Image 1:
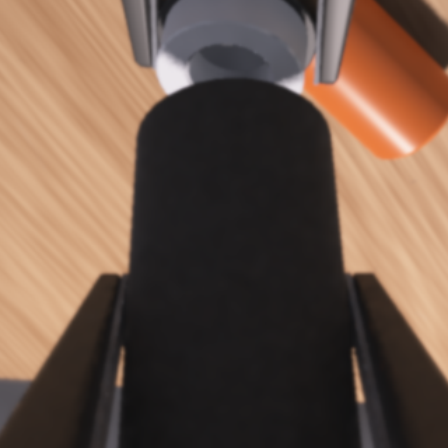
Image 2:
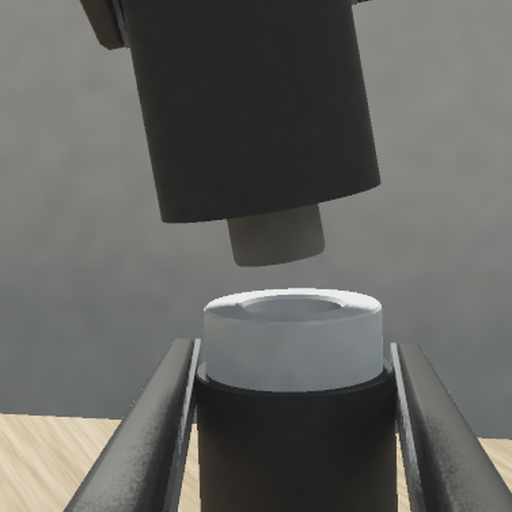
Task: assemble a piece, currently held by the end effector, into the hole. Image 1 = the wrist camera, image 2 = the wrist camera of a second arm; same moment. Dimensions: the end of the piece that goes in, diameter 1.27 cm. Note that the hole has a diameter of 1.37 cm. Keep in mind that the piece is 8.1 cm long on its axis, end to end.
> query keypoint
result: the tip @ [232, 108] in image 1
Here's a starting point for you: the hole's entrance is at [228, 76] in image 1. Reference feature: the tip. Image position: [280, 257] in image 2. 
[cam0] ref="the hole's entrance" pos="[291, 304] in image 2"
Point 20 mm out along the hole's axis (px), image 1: [211, 169]
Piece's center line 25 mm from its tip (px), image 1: [234, 234]
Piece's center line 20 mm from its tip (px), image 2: [255, 113]
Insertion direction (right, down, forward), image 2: [0.04, 1.00, 0.08]
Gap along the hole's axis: 0.65 cm
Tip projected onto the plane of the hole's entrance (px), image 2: [281, 303]
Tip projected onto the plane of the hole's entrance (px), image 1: [237, 79]
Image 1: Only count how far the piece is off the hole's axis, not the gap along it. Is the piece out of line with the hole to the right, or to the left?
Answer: right
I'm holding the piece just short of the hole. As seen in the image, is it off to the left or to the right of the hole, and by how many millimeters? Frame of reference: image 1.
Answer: To the right, 1.5 mm
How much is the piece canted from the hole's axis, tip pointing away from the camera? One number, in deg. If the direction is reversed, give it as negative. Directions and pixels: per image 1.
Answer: +1
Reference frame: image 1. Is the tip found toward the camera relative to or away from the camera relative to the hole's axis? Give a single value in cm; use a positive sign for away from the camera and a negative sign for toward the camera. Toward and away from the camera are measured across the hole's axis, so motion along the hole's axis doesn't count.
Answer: +0.04
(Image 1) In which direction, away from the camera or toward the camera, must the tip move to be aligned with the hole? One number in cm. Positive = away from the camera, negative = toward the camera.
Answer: -0.04
